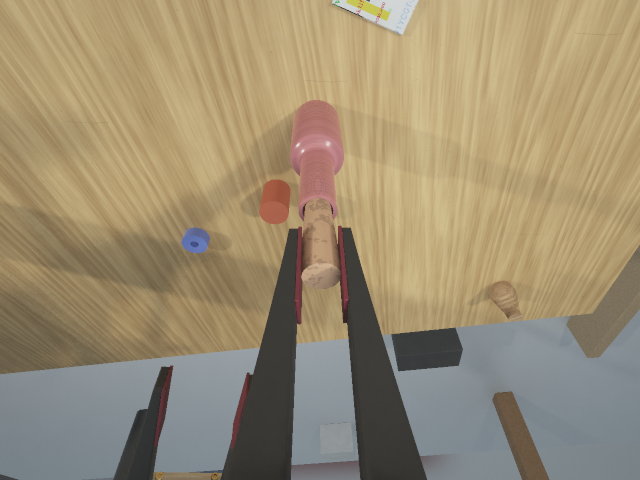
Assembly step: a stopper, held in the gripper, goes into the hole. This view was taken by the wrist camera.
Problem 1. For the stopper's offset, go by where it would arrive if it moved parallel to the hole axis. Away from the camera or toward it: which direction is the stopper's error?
Toward the camera.

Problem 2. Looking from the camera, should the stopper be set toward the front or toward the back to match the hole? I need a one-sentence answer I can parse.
It should be set toward the back.

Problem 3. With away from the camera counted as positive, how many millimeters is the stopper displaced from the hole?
-2.1 mm
